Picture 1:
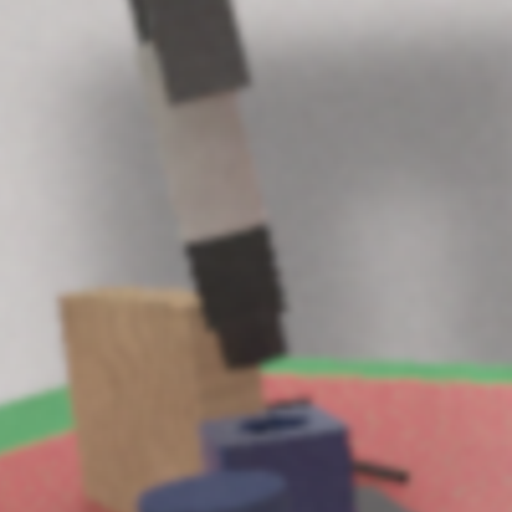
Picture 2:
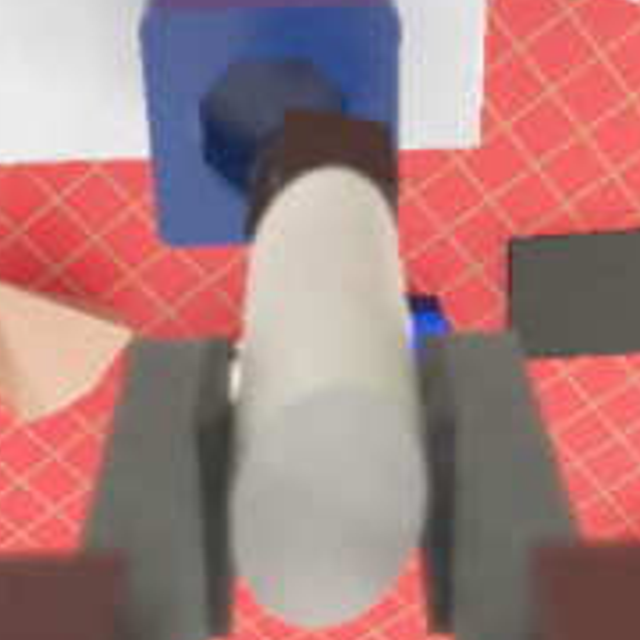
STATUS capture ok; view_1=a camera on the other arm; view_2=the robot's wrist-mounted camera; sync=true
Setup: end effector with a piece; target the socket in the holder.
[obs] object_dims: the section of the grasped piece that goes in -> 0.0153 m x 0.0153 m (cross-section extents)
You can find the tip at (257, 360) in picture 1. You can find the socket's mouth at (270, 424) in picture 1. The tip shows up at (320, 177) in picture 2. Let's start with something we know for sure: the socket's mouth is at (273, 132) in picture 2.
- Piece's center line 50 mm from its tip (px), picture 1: (204, 150)
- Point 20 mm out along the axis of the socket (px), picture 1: (262, 338)
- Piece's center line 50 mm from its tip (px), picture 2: (324, 354)
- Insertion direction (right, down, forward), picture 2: [-0.01, -0.59, 0.81]
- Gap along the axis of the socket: 14.2 mm
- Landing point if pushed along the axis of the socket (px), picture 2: (316, 126)
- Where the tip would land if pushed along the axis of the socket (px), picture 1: (263, 420)

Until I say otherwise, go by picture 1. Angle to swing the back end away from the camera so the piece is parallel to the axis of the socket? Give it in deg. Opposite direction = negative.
+3

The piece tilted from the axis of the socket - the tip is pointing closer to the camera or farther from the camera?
Farther

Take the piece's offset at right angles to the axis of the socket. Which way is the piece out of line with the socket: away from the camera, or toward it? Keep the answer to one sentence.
It is out of line away from the camera.

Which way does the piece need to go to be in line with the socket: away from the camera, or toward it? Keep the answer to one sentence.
It needs to go toward the camera.

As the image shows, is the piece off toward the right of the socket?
No

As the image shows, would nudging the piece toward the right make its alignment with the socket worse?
No

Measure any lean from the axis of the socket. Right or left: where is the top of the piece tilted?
left

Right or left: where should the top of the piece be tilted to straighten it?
right

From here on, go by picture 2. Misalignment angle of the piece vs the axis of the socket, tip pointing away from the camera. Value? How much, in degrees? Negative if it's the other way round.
+9

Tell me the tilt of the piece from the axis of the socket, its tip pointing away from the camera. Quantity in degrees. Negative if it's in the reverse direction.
+9
